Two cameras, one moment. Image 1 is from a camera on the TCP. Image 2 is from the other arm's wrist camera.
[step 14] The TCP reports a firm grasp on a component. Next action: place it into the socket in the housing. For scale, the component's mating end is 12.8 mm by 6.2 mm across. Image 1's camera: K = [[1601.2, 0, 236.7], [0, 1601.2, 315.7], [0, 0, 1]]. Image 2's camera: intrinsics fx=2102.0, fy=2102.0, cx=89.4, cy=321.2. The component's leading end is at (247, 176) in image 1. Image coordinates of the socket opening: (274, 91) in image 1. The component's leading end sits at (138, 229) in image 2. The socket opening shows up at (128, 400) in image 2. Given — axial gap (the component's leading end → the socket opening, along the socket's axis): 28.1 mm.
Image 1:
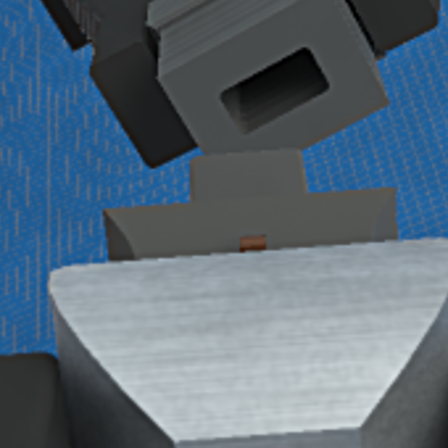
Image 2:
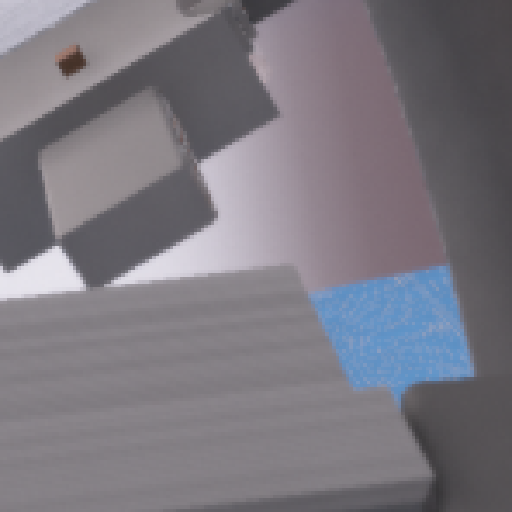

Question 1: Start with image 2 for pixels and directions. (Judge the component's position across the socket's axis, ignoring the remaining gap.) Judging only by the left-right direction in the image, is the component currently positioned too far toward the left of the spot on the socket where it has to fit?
No
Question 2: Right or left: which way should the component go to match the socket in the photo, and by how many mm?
Left, 4.3 mm
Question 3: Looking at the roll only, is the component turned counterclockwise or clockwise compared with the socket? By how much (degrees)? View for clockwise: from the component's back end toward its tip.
25.1° clockwise
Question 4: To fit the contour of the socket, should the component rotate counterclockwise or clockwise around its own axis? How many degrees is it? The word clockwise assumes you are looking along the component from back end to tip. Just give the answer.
25.1° counterclockwise
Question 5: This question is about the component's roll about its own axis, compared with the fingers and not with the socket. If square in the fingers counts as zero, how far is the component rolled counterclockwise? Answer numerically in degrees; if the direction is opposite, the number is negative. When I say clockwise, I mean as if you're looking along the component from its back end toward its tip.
0.0
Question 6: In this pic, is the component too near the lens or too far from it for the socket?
Too near
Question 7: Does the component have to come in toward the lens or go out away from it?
out
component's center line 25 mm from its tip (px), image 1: (254, 266)
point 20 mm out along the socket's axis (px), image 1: (281, 144)
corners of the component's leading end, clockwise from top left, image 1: (192, 156), (299, 148), (301, 195), (196, 203)
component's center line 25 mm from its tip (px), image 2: (107, 131)
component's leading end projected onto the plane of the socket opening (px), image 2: (184, 375)
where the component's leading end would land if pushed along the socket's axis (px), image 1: (241, 97)
